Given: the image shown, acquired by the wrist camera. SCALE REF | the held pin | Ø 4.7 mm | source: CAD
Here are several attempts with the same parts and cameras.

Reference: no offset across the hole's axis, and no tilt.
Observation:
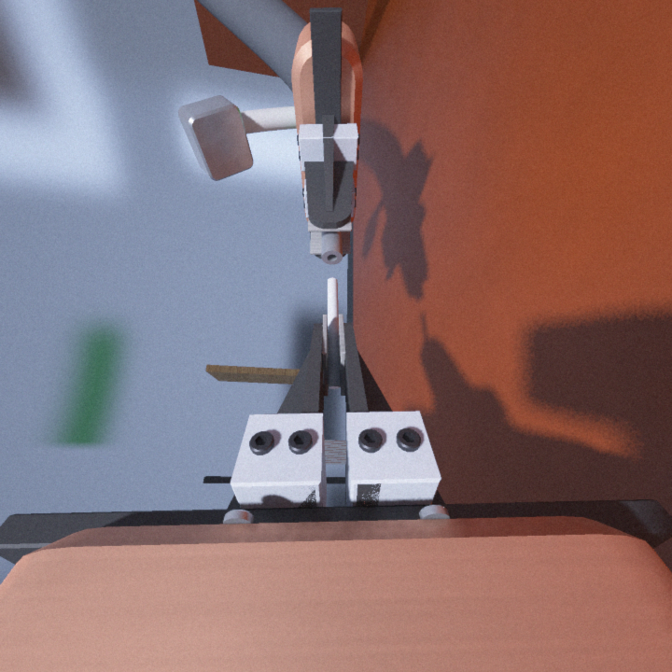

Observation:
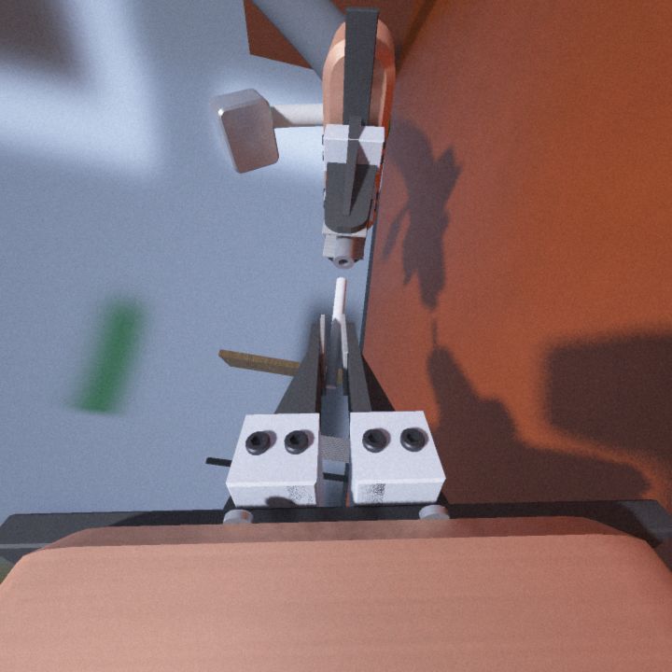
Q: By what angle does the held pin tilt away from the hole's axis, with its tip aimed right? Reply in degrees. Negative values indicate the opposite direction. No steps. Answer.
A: 0
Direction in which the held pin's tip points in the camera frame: [0.09, -0.91, 0.41]

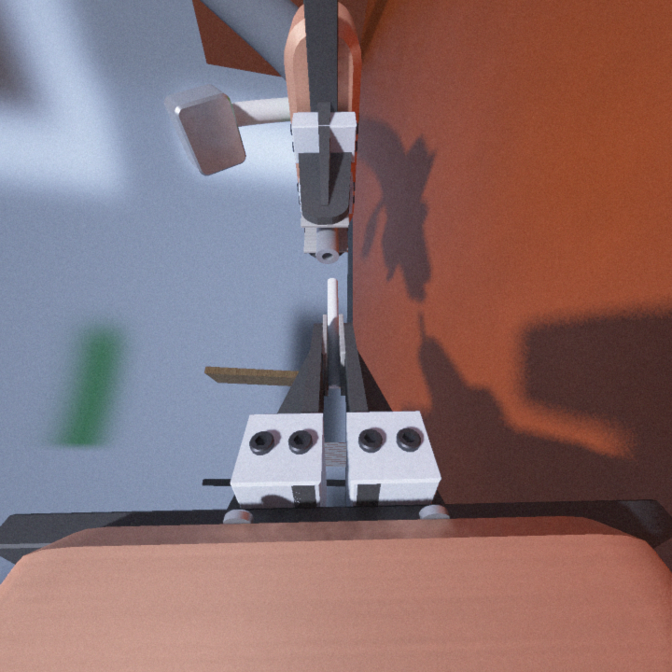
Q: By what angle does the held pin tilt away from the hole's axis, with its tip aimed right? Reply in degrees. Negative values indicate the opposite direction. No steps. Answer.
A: 0
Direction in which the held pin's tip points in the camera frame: [-0.02, -0.90, 0.43]

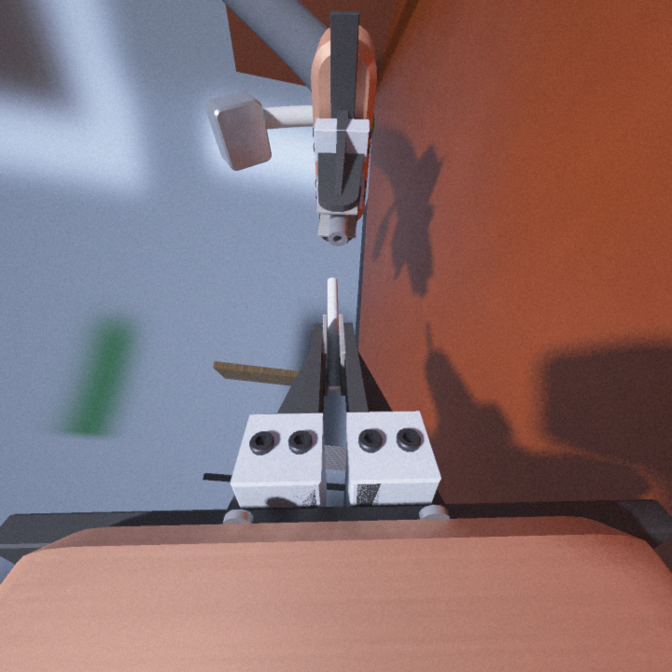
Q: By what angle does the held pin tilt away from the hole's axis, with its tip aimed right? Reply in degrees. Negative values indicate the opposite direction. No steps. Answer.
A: -4
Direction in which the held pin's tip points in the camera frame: [-0.02, -0.91, 0.42]

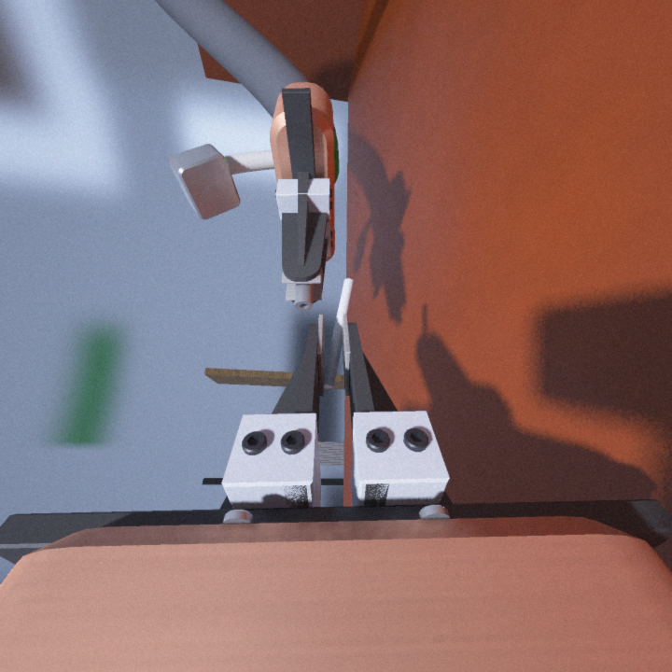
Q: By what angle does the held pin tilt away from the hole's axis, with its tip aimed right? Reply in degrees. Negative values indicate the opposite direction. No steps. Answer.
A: 12
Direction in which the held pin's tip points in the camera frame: [0.18, -0.89, 0.42]

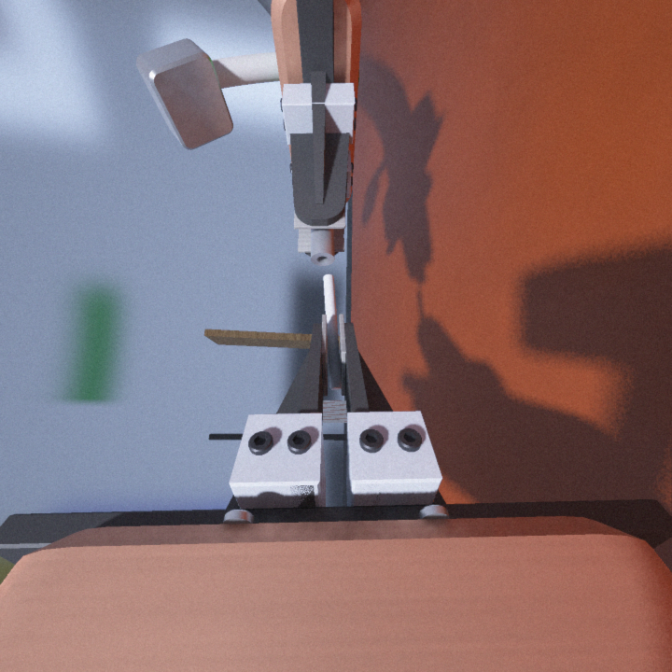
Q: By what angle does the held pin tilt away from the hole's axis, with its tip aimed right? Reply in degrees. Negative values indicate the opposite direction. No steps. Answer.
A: -3
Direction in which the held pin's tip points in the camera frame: [-0.07, -0.95, 0.31]

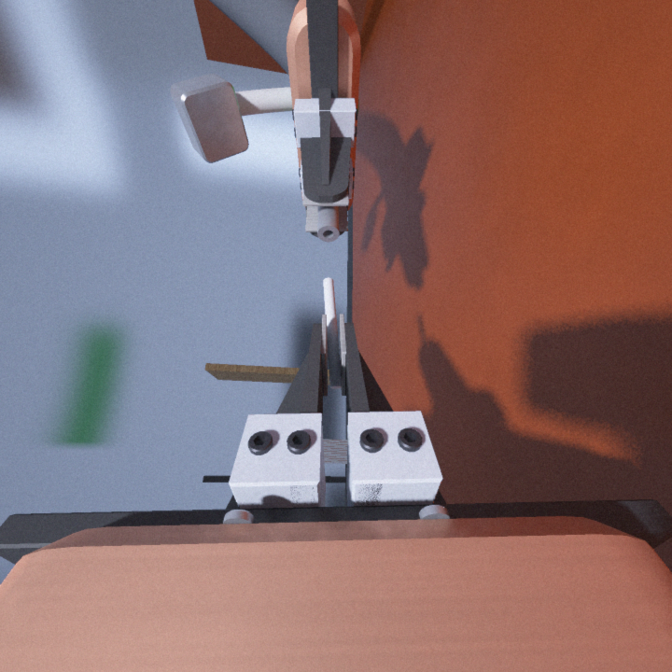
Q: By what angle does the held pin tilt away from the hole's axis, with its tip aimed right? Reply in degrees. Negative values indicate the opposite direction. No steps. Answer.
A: -3
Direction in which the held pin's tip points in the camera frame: [-0.07, -0.91, 0.42]

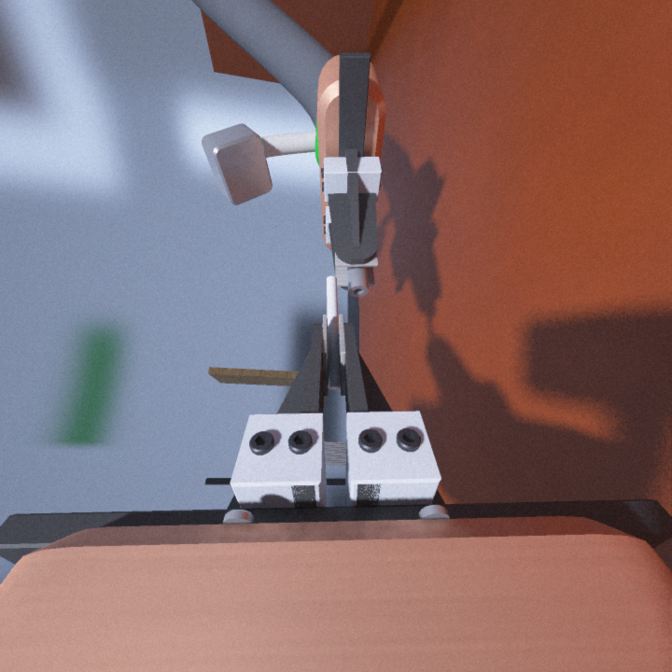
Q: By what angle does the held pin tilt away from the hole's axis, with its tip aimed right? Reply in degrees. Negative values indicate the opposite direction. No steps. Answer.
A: 0
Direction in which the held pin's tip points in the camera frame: [-0.03, -0.93, 0.37]
